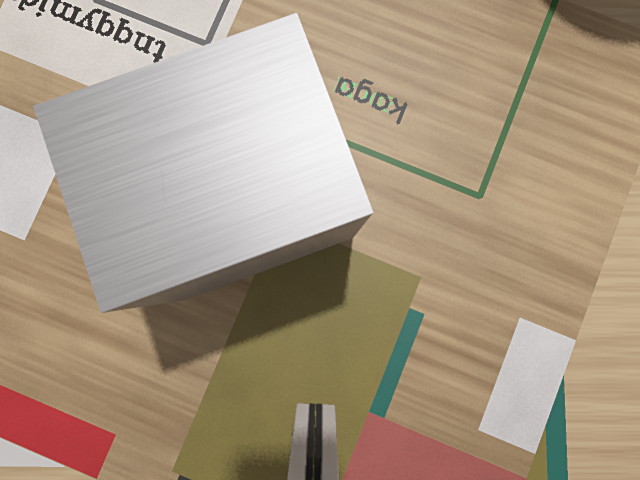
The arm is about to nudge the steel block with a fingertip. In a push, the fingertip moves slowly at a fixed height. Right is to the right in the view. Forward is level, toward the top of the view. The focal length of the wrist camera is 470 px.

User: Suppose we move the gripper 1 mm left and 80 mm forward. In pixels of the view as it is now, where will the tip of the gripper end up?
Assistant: (313, 149)

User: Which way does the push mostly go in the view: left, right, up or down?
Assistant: up

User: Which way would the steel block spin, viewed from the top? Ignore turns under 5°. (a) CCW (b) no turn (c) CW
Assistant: a

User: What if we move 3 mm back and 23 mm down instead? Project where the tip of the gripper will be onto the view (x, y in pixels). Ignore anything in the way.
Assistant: (315, 416)

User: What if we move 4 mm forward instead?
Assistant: (314, 415)

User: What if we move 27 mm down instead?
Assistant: (315, 403)

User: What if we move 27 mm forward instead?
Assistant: (314, 333)

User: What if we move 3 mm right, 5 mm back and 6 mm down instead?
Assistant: (326, 439)

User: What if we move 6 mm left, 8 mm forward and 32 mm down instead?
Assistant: (297, 376)
